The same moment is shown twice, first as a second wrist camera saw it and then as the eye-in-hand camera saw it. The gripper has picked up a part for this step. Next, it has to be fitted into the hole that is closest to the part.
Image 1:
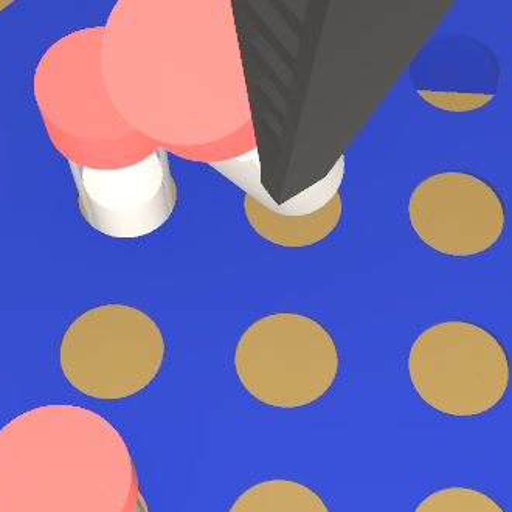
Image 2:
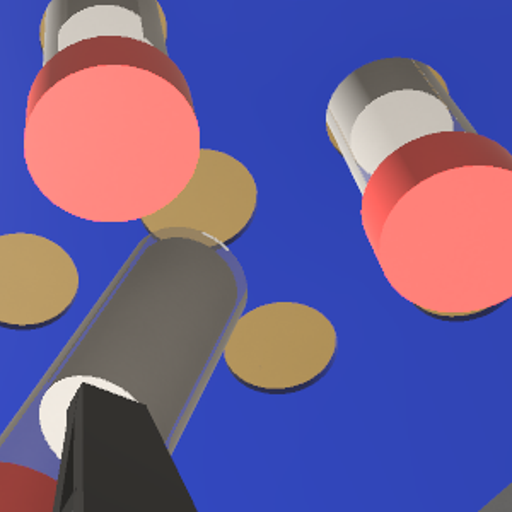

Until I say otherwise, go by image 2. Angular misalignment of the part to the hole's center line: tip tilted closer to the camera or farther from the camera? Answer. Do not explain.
farther

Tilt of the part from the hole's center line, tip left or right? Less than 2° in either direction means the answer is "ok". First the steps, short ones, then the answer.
Tip at (189, 278)
50 mm back along its center line: (78, 462)
If it were straight, that would be at (226, 493)
The difference has a component of 140.7 px left
At about 7.61 px/mm, that's 140.7 / 7.61 = 18.5 mm
Its rear end leans asin(18.5 / 50) = 22° that way, so its tip points right
Final answer: right
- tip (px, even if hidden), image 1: (295, 166)
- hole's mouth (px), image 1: (293, 202)
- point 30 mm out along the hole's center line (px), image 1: (298, 131)
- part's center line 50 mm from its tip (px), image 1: (238, 105)
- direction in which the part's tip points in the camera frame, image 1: [0.17, 0.00, 0.99]
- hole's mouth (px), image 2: (197, 202)
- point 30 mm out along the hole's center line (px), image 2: (216, 293)
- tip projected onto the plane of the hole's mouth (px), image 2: (177, 210)
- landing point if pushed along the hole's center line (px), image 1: (291, 218)

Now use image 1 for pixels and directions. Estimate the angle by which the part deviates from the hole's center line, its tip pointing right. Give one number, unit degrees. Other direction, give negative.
11

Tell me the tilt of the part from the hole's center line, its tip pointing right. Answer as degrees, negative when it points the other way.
11

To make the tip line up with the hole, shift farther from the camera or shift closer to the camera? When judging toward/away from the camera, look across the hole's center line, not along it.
farther

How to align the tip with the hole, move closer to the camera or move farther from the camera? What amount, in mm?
farther, 4.1 mm
